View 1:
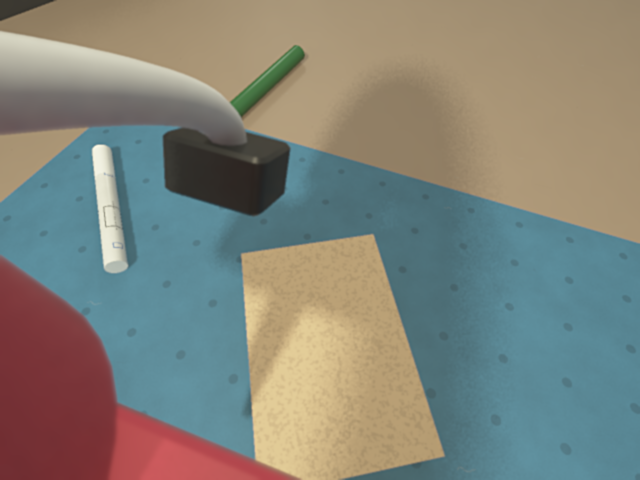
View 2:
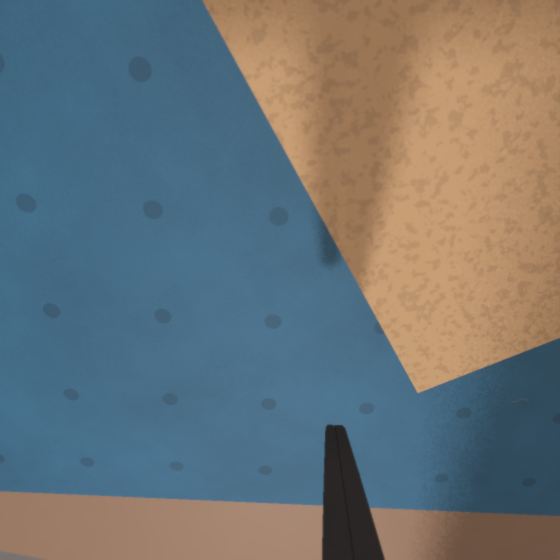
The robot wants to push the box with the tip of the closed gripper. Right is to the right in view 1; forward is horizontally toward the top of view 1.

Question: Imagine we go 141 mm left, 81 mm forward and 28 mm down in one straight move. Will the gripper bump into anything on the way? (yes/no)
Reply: no
